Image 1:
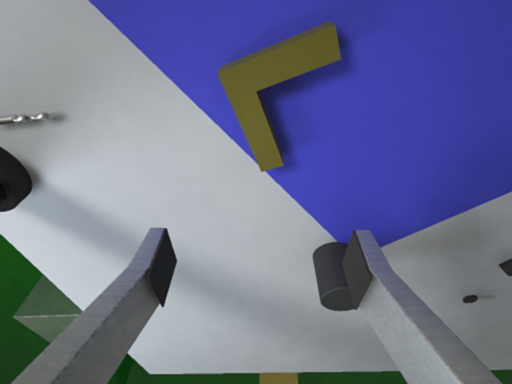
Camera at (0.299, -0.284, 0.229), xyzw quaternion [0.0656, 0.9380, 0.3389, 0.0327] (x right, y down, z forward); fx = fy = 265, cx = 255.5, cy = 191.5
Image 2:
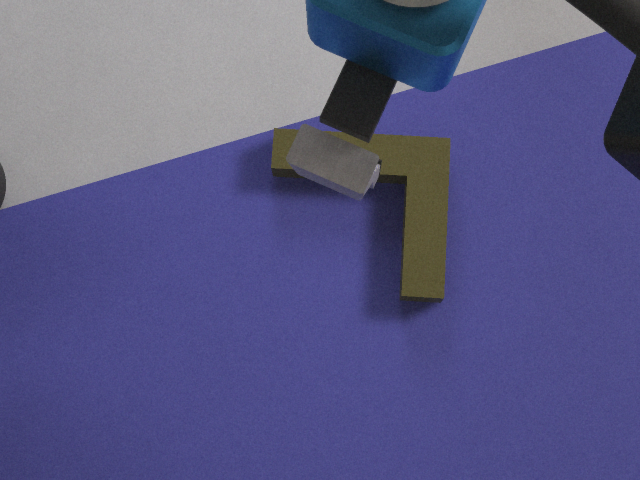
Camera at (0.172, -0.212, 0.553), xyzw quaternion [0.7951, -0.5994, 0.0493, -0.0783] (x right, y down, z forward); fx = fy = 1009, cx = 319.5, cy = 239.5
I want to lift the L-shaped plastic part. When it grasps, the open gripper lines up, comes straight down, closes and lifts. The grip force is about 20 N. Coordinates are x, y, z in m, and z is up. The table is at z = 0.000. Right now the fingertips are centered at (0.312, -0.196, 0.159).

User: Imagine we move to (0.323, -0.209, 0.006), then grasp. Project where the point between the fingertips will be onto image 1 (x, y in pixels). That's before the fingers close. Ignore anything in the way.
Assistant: (244, 91)

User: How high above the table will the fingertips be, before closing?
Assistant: 0.006 m

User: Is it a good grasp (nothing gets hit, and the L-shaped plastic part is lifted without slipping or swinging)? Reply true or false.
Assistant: true
